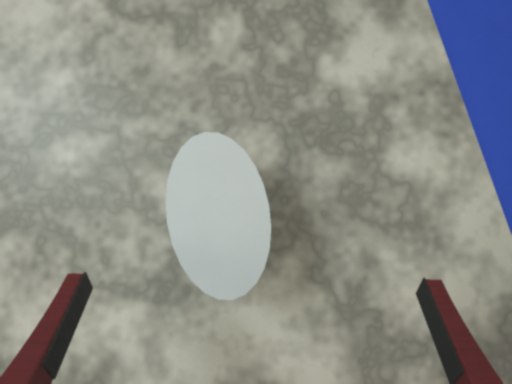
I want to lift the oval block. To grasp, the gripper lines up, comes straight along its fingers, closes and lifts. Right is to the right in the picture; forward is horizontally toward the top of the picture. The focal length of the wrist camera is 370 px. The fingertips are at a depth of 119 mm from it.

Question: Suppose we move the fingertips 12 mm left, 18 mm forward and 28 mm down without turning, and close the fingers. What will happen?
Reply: It's held firmly, and lifts cleanly.

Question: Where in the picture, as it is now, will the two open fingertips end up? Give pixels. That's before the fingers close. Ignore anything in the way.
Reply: (93, 224) and (356, 228)

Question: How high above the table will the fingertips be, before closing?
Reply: 21 mm
